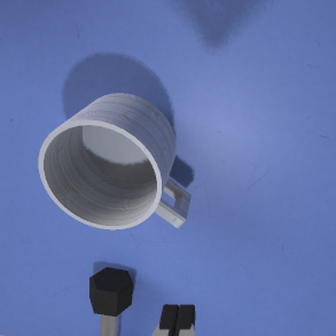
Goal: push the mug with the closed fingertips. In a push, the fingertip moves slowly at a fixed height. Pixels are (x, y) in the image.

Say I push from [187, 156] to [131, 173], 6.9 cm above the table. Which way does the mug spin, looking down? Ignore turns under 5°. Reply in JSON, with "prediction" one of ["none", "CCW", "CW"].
{"prediction": "none"}
